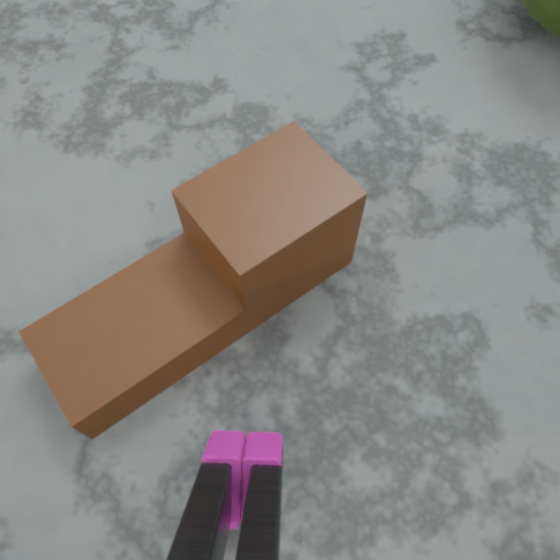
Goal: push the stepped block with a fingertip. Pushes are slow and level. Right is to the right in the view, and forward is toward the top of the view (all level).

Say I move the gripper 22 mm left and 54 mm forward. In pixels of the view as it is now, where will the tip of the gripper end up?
(179, 277)

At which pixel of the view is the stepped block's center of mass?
(223, 266)

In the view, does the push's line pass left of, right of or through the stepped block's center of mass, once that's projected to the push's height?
Left of it

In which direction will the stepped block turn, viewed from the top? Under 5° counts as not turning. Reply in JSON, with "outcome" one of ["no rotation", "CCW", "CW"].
{"outcome": "CW"}
